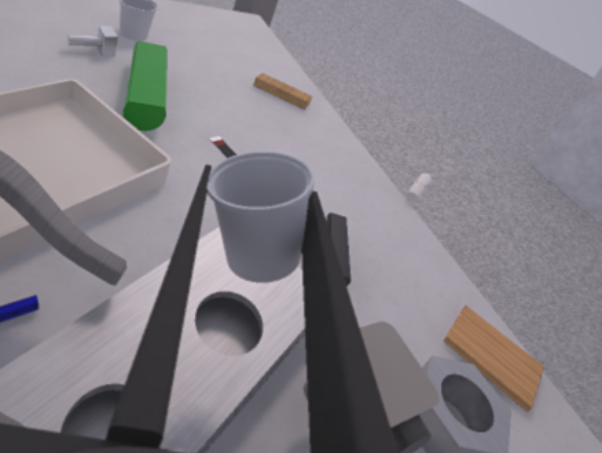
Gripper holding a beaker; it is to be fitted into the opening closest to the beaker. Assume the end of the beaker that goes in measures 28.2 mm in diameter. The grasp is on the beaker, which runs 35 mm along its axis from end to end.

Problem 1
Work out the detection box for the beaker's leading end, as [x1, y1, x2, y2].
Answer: [226, 231, 300, 282]
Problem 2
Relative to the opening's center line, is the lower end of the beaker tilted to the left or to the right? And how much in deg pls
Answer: 20.0 degrees right
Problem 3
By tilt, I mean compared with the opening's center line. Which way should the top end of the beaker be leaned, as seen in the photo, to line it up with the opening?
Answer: Right
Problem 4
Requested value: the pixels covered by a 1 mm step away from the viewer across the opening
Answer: 2.0
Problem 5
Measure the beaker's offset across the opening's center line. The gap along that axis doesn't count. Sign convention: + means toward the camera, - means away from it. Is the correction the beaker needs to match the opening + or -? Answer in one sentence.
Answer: The correction is -.
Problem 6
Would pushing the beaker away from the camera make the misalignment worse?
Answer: No
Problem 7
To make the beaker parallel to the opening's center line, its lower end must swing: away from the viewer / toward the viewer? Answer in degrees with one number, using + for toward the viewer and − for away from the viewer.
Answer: -1.1
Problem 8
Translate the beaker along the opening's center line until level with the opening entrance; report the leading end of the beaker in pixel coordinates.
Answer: [229, 335]
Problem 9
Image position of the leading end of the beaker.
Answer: [263, 255]
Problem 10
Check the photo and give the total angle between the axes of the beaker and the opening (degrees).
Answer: 20.0
